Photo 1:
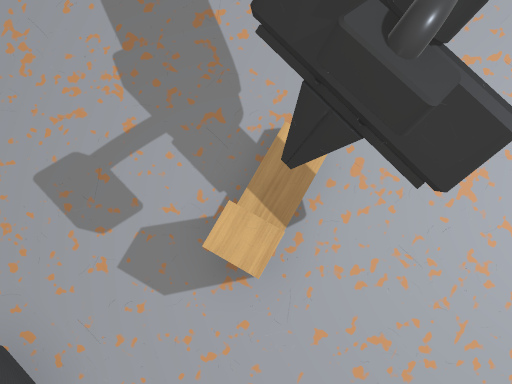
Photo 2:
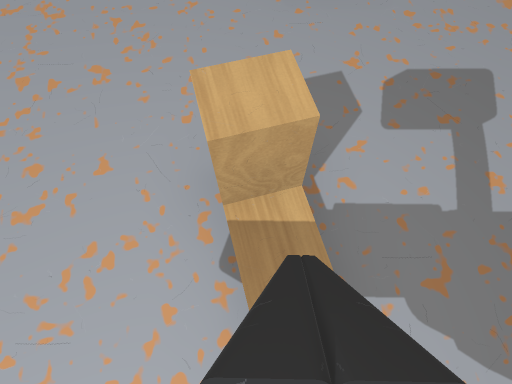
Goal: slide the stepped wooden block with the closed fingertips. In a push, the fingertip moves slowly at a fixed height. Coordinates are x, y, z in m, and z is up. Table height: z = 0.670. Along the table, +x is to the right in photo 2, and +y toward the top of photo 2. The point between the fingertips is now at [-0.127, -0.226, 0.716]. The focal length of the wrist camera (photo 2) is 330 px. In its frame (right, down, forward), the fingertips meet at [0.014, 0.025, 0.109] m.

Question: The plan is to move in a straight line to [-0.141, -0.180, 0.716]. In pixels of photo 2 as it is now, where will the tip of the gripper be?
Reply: [258, 150]

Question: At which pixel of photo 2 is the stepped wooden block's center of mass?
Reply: [264, 192]

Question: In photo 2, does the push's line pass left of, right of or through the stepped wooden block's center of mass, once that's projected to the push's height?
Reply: Through it

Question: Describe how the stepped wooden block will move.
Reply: It slides along with almost no turn.

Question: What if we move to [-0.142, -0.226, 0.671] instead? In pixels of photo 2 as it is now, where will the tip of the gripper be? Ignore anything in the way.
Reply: [255, 290]

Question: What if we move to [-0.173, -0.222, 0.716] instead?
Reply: [163, 256]

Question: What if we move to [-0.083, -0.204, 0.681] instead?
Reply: [387, 236]
